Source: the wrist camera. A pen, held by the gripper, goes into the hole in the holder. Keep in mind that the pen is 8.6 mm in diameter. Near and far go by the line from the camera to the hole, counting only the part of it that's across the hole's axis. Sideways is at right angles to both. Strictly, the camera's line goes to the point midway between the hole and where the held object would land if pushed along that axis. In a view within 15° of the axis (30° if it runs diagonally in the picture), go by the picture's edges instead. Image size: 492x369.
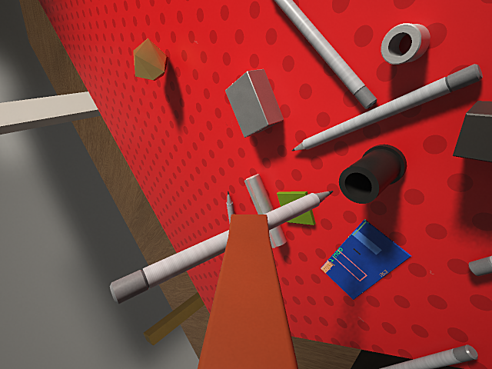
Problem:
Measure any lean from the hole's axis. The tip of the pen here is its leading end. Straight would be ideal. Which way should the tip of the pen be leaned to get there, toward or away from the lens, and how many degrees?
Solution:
Away from the lens, 5.9°
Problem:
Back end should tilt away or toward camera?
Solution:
toward
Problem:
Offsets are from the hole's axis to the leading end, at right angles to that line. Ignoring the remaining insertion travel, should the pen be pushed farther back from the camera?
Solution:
No.
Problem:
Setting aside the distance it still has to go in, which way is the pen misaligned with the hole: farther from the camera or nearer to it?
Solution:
Farther
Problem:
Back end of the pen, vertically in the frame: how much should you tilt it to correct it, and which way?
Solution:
8.5°, down
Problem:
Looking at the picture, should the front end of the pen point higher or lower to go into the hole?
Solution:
higher
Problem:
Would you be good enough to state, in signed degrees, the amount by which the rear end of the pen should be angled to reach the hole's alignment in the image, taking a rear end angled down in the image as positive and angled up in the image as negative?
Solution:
+8.5°
